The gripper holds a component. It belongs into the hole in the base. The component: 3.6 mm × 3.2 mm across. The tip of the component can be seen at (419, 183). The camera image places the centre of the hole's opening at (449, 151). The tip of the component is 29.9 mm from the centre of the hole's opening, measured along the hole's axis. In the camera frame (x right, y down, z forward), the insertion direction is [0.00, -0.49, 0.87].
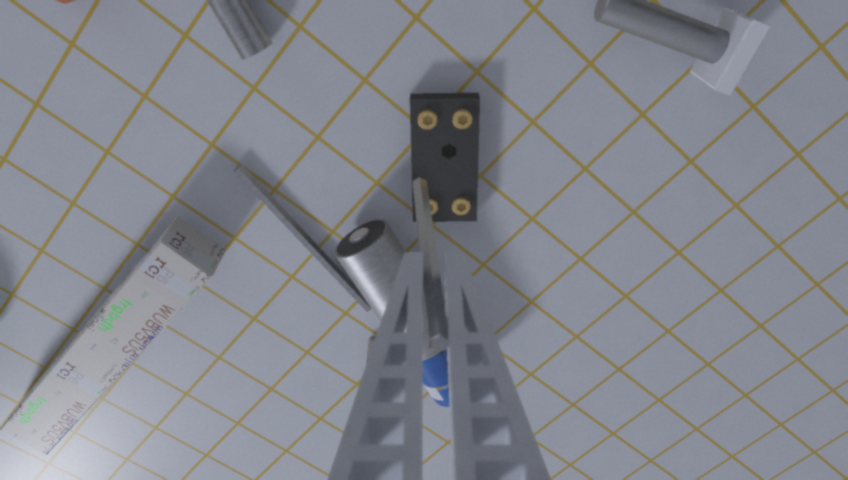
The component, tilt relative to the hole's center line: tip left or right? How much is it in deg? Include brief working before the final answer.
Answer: Tip at (419, 183)
50 mm back along its center line: (434, 301)
If it were straight, that would be at (418, 301)
The difference has a component of 15.8 px right
At about 5.75 px/mm, that's 15.8 / 5.75 = 2.7 mm
Its rear end leans asin(2.7 / 50) = 3° that way, so its tip points left
=> 3° left
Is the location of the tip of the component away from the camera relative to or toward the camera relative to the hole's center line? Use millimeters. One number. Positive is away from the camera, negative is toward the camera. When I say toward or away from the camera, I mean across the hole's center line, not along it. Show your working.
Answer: Tip at (419, 183), hole at (449, 151)
Gap along the axis ≈ 29.9 mm
Pushed straight in, it lands at (420, 140)
Its miss has a component of 12.6 px toward the camera
Scale that way ≈ 3.37 px/mm
Offset = 12.6 / 3.37 = 3.7 mm
=> -3.7
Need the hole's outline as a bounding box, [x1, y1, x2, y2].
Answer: [442, 144, 456, 158]
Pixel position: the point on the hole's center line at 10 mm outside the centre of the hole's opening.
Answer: (450, 165)
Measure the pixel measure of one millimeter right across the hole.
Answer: 3.6
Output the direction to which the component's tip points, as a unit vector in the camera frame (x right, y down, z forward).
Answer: [-0.06, -0.49, 0.87]
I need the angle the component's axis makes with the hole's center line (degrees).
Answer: 3
